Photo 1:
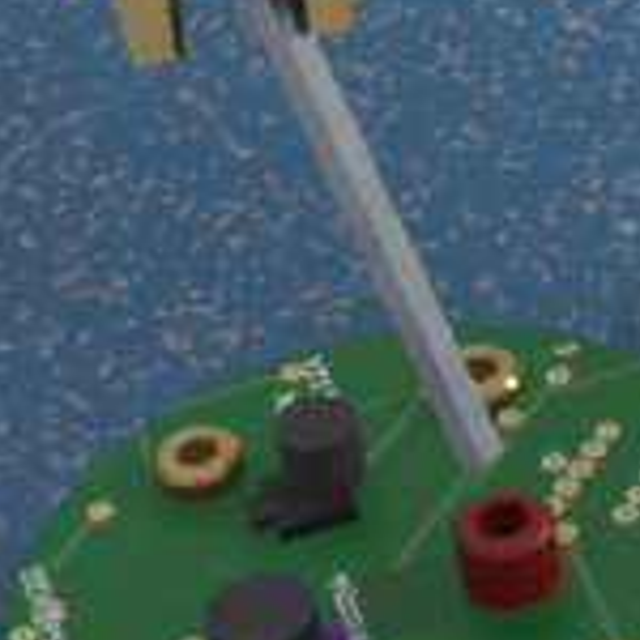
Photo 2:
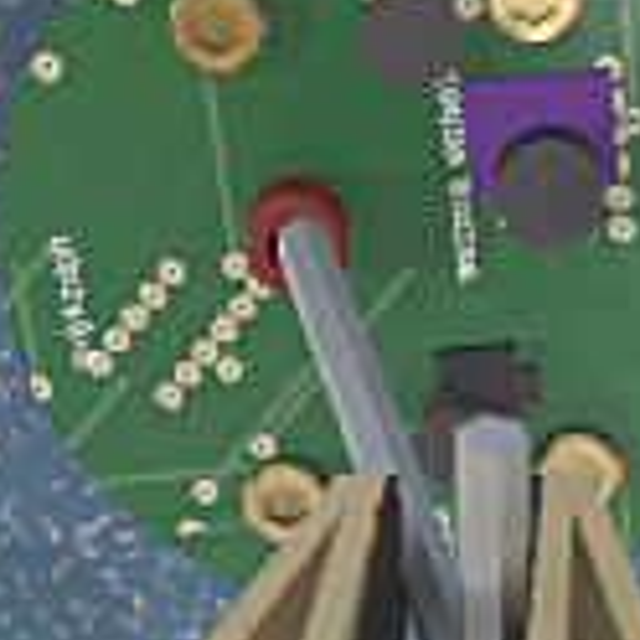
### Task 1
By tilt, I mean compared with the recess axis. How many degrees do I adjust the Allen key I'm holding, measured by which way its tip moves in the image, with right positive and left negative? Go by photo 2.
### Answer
14.3°
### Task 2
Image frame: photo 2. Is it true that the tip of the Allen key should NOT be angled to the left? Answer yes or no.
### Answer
yes
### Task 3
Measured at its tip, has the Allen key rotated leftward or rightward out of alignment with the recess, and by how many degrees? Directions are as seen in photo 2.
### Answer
Leftward, 14.3°
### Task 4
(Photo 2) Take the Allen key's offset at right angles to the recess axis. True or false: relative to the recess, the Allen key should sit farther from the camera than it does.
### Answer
True
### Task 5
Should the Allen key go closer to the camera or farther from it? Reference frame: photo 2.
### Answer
Farther
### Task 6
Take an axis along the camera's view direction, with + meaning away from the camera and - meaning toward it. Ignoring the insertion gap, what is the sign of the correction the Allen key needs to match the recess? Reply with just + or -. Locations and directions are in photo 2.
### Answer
+
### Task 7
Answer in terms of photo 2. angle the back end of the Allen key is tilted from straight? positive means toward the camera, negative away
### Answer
-10.4°
